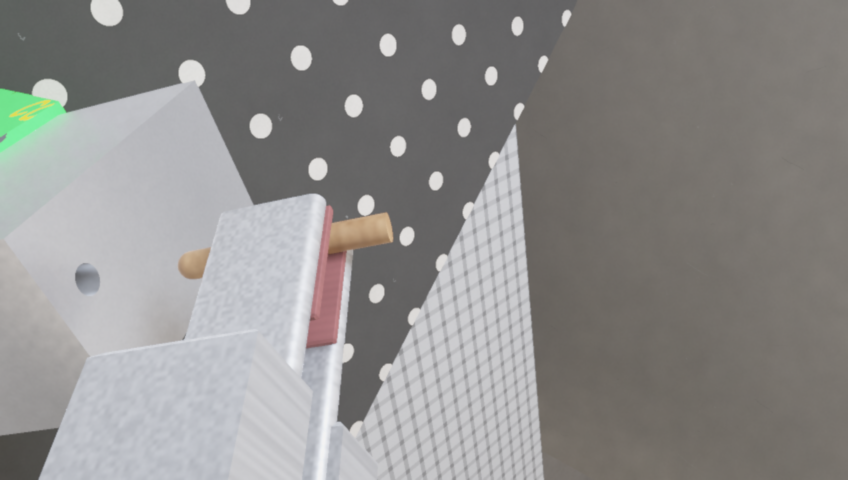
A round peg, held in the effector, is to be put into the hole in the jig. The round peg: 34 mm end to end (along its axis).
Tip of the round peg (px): (179, 267)
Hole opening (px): (87, 279)
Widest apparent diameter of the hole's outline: 34 px
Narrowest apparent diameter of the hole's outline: 25 px
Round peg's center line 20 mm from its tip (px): (300, 244)
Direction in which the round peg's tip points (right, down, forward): [-0.98, 0.18, 0.11]
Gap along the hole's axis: 10.6 mm
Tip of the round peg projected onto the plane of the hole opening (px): (121, 278)
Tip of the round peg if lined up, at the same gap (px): (149, 267)
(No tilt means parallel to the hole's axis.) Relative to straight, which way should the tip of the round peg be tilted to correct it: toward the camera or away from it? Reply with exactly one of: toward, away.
away
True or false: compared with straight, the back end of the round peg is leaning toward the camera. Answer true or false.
false
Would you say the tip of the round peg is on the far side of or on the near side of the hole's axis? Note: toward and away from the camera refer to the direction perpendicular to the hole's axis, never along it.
Far side
